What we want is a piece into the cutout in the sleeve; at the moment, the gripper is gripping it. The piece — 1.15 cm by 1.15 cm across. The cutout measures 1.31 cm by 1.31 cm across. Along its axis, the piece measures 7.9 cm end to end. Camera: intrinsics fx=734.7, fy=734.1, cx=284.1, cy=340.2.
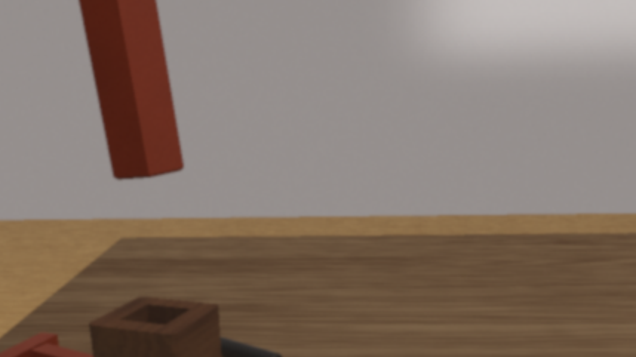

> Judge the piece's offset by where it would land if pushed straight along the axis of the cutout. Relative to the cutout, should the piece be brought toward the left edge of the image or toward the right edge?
It should be brought toward the left edge.

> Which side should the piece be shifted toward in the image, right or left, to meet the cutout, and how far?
Left, 1.4 mm

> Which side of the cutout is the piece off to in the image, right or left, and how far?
Right, 1.4 mm

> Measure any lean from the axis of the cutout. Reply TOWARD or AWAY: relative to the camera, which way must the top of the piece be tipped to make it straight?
TOWARD

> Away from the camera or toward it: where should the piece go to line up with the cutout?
Away from it

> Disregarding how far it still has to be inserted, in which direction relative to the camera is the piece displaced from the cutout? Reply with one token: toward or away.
toward

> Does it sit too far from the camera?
No.

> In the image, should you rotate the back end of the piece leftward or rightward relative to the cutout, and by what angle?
Rightward, 5°

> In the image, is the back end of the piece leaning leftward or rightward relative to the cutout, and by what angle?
Leftward, 5°

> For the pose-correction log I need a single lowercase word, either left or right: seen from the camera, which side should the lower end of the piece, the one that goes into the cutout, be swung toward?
left
